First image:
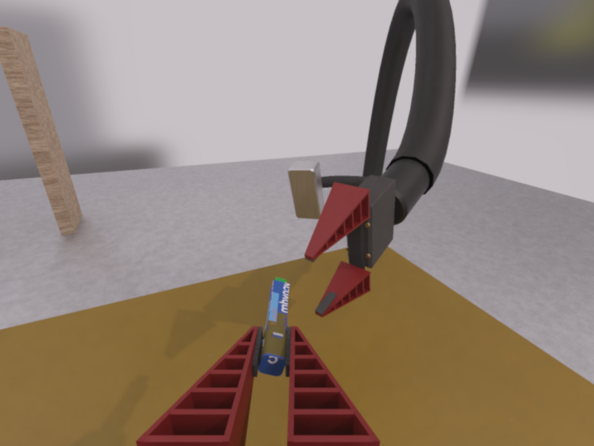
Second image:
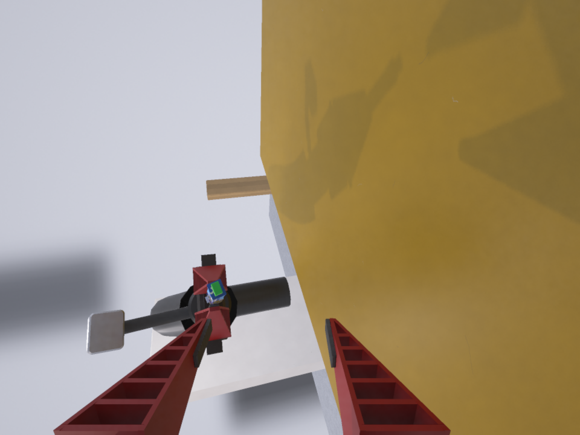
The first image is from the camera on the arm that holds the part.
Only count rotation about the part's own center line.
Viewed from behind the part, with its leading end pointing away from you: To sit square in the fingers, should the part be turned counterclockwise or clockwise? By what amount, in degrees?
17° counterclockwise
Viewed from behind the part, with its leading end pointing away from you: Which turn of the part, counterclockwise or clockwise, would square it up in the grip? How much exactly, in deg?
17° counterclockwise
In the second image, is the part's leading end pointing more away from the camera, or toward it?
toward
